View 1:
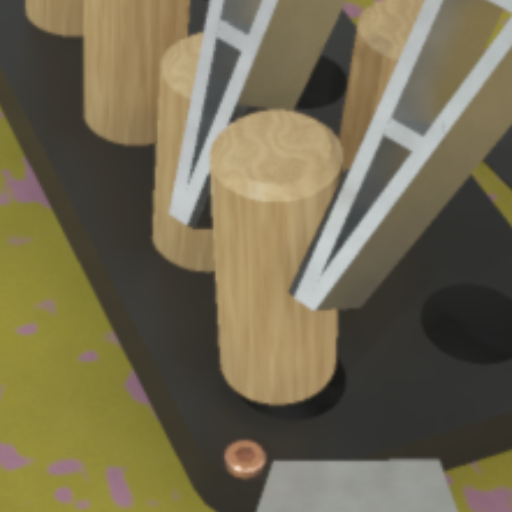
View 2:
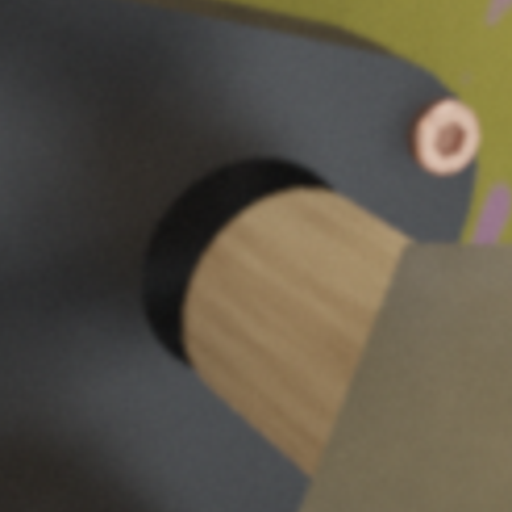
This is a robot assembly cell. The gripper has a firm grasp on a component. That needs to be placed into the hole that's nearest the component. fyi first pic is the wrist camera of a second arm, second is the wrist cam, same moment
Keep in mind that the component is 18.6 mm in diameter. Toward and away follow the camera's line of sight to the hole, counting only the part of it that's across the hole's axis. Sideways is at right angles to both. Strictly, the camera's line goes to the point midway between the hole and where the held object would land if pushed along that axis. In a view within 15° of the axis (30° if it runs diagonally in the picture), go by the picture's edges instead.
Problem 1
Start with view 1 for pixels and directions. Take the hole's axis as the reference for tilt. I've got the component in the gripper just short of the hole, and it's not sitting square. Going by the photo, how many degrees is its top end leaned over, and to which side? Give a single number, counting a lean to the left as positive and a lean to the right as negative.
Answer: 6°
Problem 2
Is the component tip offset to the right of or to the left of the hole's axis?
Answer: left
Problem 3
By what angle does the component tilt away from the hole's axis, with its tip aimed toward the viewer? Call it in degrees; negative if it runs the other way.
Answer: -3
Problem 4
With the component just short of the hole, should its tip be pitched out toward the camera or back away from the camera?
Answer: Out toward the camera
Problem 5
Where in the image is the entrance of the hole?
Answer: (288, 375)
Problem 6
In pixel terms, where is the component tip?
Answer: (278, 365)
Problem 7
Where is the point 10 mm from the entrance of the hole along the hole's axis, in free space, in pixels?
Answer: (295, 333)
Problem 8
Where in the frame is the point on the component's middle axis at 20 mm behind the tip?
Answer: (277, 281)
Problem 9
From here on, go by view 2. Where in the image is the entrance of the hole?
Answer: (249, 268)
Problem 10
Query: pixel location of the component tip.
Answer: (275, 290)
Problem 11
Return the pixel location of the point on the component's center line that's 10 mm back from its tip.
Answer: (341, 340)
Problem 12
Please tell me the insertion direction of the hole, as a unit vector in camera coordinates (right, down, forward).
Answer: [-0.48, -0.32, 0.82]
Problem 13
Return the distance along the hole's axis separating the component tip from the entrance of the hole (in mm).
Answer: 2.0 mm
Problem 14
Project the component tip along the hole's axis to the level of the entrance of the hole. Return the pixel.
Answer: (265, 281)
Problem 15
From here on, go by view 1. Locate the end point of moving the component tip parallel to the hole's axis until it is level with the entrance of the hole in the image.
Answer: (276, 374)
